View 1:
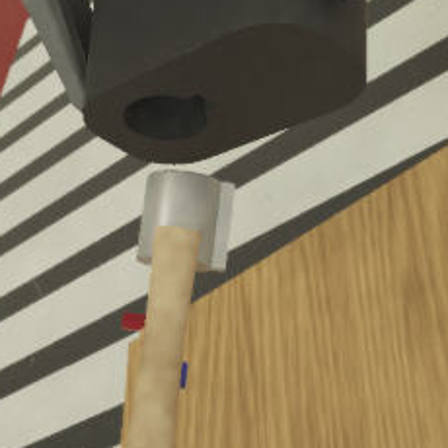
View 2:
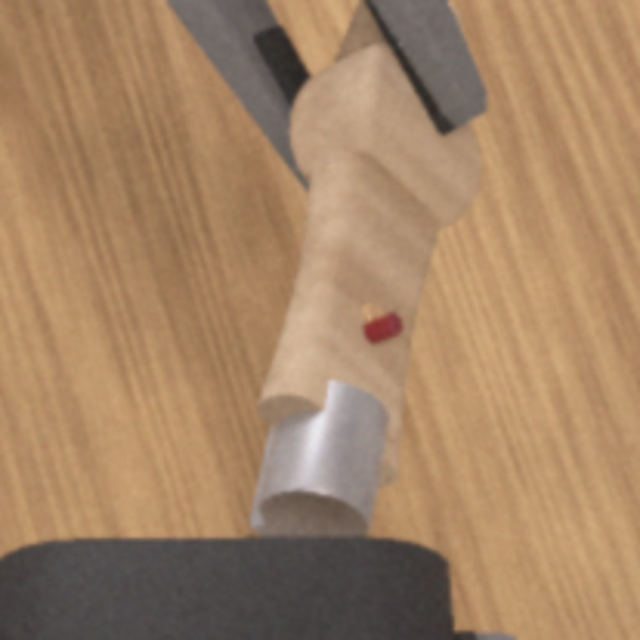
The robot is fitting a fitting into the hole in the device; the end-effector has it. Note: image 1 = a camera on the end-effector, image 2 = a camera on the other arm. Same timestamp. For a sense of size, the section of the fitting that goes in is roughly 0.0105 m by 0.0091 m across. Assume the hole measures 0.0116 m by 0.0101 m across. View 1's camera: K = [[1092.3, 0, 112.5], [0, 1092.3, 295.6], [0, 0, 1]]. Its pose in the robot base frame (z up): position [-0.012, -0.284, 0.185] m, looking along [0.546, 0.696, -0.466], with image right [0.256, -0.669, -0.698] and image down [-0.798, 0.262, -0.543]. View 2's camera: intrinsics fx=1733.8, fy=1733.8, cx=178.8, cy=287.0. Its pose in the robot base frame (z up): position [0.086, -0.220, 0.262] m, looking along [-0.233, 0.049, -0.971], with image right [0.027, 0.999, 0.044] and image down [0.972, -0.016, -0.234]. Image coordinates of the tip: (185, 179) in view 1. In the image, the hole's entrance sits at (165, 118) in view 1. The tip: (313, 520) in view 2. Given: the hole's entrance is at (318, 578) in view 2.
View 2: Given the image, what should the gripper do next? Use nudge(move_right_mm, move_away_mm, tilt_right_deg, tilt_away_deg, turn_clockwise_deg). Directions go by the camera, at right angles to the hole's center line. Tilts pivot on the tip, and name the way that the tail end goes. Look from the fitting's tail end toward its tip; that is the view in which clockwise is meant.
nudge(0.2, -4.2, -12, -9, -44)
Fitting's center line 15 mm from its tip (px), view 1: (169, 303)
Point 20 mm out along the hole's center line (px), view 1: (153, 273)
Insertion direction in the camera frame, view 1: [0.08, -0.93, 0.37]
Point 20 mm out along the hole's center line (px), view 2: (308, 341)
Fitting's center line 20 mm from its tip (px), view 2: (352, 318)
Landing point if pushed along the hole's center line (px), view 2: (316, 597)
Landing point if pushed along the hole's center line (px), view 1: (188, 133)
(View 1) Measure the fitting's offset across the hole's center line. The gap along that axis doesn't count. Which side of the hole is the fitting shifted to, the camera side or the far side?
The far side, 3 mm.
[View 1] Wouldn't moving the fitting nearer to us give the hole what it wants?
Yes
